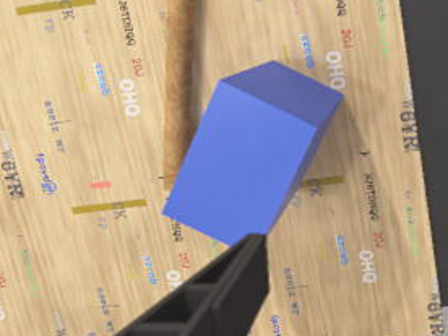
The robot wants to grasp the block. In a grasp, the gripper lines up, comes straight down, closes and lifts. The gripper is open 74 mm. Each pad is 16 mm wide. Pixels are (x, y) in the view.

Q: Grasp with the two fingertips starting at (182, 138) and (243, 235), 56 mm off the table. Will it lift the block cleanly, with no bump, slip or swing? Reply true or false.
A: false
